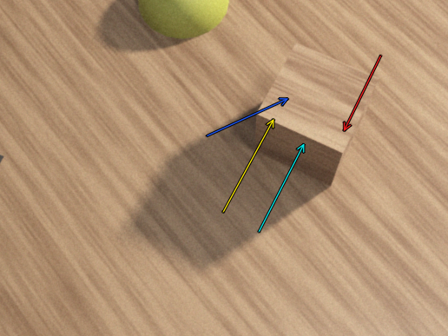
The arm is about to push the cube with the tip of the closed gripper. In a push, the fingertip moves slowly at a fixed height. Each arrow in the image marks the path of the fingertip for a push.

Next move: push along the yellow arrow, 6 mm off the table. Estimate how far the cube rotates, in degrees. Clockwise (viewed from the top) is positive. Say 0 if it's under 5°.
26
